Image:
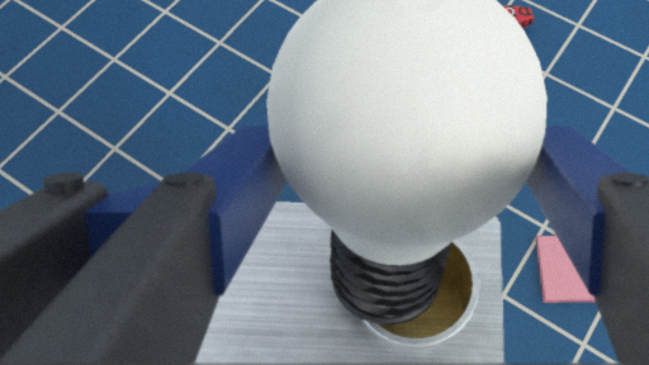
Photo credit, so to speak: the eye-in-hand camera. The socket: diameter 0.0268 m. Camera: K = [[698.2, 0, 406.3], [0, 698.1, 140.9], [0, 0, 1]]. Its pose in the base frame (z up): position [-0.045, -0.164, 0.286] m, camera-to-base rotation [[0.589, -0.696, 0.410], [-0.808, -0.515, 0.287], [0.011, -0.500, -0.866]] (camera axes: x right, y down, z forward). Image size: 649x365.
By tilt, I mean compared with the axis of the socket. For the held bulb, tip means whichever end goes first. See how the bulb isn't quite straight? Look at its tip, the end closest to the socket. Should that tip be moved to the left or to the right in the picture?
Right

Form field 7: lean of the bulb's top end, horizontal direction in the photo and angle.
Right, 4°

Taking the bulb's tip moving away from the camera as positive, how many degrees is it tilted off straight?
-12°

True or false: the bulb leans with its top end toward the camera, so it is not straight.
False

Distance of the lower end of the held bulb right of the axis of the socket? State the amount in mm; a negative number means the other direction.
-7.0

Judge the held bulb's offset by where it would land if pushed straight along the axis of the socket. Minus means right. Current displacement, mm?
7.0 mm

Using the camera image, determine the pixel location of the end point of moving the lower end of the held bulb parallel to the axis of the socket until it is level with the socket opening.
(385, 280)

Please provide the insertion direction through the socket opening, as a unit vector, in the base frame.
[0.00, 0.00, -1.00]

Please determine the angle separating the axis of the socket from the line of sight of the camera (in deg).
19

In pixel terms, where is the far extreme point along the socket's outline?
(415, 228)

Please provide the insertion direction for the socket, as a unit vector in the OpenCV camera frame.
[-0.01, 0.50, 0.87]

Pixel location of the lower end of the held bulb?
(385, 276)

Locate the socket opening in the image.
(415, 281)

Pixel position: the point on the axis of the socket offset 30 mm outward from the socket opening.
(418, 231)

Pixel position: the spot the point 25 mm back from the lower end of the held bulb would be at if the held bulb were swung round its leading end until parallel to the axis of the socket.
(383, 235)

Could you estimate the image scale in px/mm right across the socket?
4.3

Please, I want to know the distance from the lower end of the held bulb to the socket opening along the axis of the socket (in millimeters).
2.7

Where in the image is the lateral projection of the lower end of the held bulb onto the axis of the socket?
(415, 277)

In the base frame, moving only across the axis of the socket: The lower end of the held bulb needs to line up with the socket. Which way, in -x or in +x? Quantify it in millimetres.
4.0 mm +x

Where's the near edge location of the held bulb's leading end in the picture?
(385, 323)

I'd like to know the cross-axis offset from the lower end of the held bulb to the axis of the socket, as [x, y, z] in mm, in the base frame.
[4.0, -5.7, 0.0]

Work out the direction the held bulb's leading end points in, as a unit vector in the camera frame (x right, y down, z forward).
[-0.09, 0.66, 0.74]

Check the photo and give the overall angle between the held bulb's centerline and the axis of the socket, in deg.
13

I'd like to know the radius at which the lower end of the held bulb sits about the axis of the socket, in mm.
7.0
